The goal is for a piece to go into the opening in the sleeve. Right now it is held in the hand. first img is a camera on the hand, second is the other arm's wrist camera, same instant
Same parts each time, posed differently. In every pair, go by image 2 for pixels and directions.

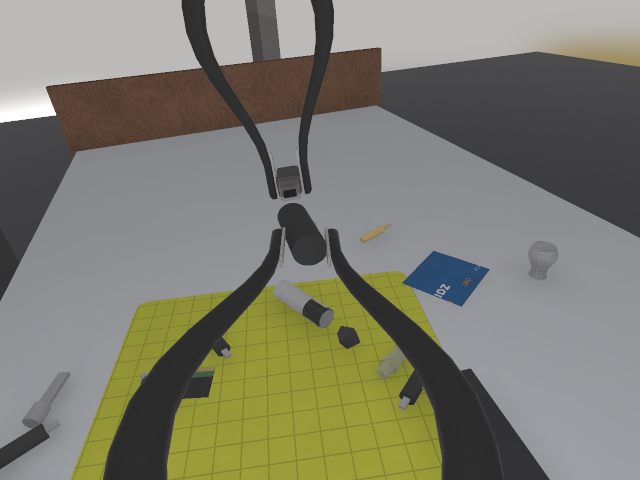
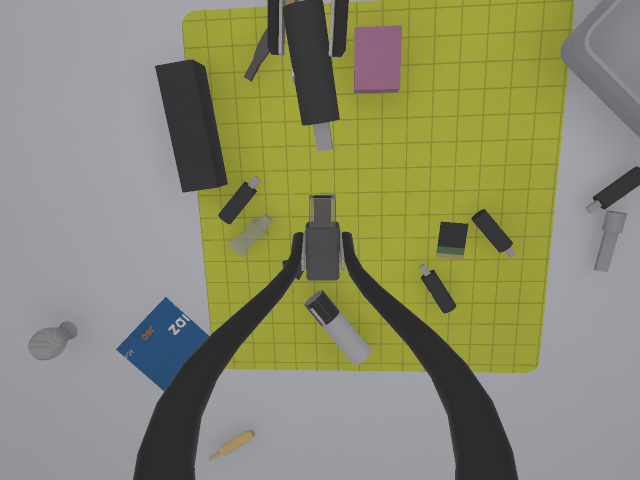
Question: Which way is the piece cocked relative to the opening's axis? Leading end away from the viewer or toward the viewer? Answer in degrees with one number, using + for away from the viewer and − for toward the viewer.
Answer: +1
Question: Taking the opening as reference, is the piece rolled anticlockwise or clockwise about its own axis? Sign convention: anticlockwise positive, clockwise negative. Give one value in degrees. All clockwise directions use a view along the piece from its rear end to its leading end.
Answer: -9
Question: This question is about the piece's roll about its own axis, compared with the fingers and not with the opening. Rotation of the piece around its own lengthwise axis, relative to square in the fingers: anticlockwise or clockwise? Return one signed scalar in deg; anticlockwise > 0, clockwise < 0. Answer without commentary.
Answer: 0
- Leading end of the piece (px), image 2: (325, 150)
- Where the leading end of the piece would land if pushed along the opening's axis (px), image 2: (325, 195)
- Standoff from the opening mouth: 16.7 mm

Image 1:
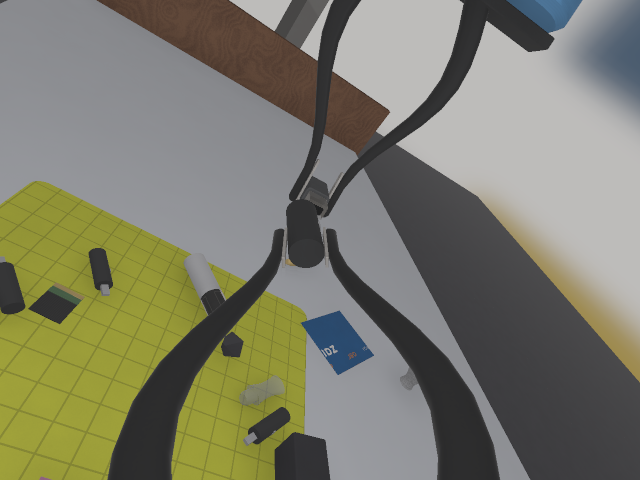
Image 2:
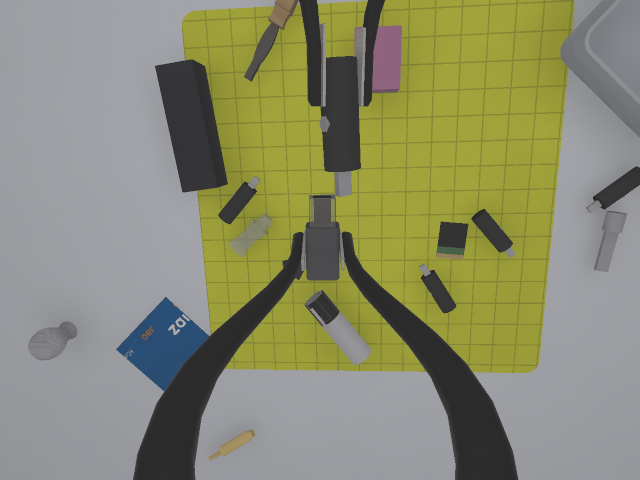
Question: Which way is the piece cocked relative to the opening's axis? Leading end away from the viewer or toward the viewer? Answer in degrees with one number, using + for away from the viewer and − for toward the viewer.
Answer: 0
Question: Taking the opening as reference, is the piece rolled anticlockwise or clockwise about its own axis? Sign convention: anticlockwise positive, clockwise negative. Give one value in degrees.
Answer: +29
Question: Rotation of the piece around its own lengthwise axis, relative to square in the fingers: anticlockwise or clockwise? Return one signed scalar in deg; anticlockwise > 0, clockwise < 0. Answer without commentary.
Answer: 0
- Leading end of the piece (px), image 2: (343, 195)
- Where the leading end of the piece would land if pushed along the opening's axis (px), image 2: (343, 196)
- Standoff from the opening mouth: 0.3 mm

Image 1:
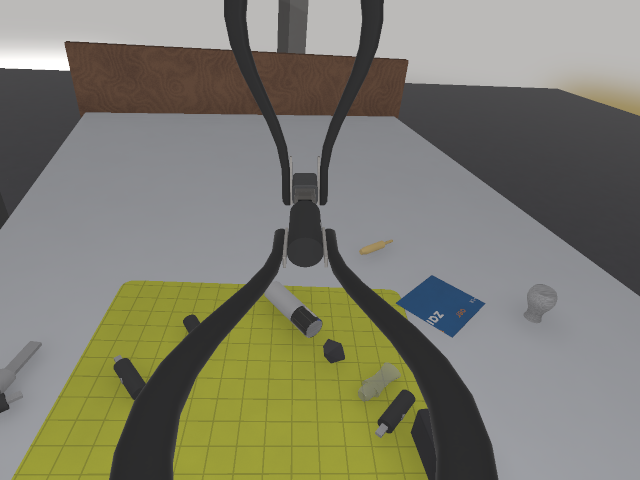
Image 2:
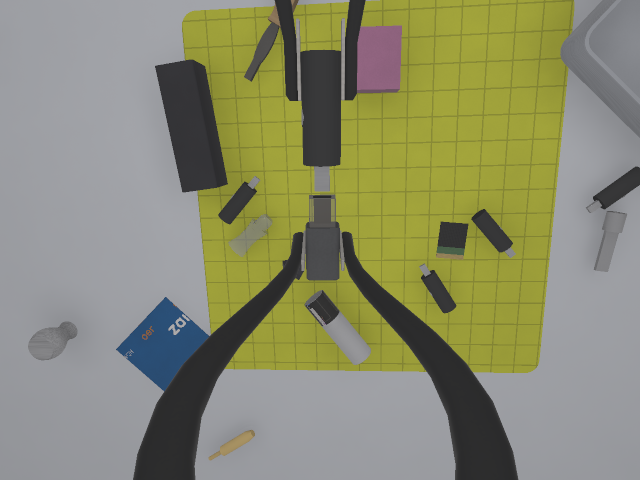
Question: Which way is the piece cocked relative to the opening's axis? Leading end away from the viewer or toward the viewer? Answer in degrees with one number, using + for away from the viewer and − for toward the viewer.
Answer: 0
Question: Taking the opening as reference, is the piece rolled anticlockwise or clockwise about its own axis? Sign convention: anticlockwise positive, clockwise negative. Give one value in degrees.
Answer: 0
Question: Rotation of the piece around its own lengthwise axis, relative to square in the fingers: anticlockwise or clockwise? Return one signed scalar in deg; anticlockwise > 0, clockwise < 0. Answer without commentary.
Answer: 0
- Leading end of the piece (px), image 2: (322, 190)
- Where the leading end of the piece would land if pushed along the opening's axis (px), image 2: (322, 196)
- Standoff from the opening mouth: 2.2 mm

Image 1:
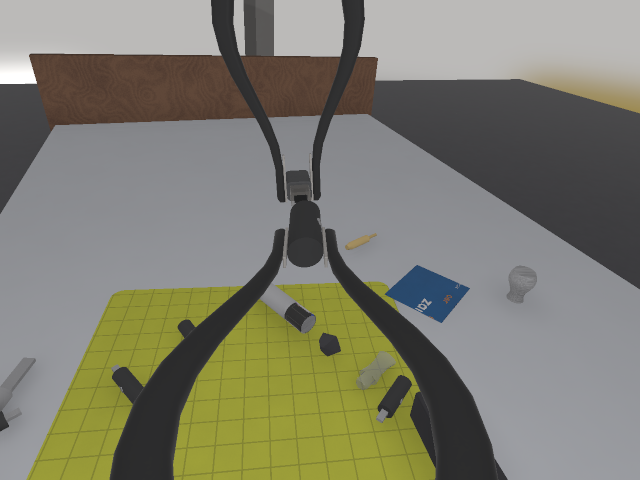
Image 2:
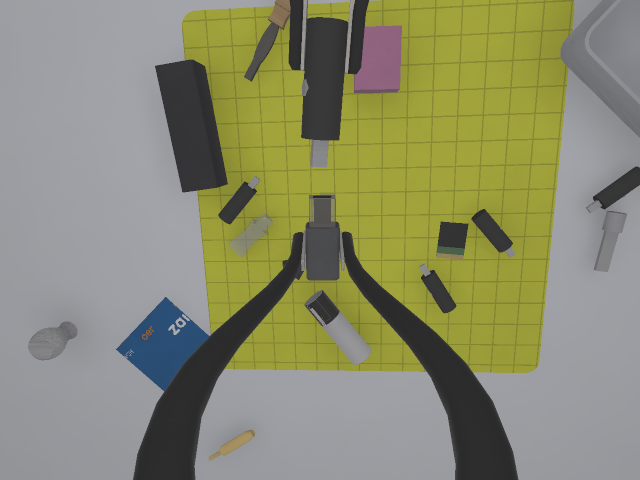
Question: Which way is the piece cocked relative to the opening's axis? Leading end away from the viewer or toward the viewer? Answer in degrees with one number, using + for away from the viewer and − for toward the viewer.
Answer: 0
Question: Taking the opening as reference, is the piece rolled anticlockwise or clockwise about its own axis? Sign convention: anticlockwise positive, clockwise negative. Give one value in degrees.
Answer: +16
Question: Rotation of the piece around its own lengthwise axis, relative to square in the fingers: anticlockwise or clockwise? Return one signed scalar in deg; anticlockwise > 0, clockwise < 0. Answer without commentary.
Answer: +18
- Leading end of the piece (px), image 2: (318, 166)
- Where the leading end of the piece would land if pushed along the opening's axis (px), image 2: (318, 197)
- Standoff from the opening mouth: 11.2 mm

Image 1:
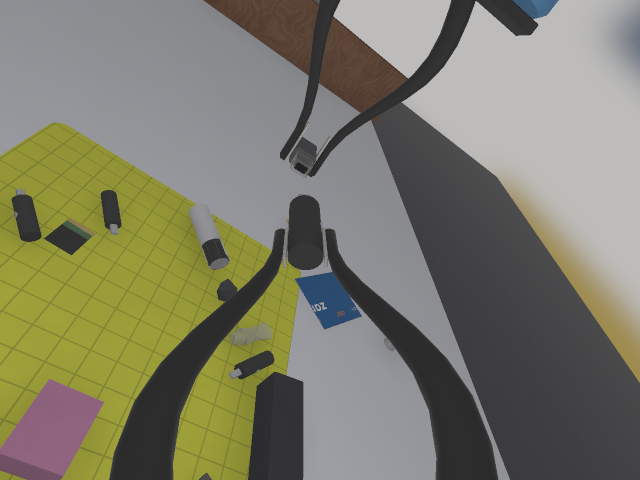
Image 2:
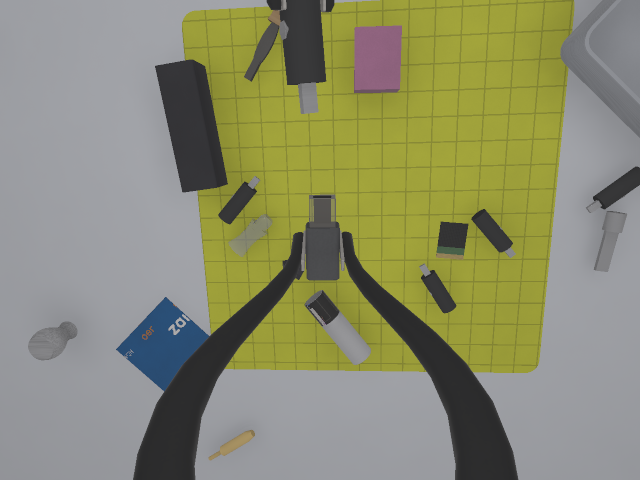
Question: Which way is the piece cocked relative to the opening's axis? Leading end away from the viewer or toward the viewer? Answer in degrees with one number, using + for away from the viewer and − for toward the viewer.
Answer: 0
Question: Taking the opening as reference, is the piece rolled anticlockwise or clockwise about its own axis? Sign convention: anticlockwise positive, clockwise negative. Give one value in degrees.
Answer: +27
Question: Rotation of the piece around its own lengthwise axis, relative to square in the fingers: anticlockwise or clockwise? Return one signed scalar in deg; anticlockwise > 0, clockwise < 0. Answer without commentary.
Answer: -6
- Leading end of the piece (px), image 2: (309, 113)
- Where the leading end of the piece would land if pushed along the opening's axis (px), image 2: (311, 196)
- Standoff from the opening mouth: 29.3 mm
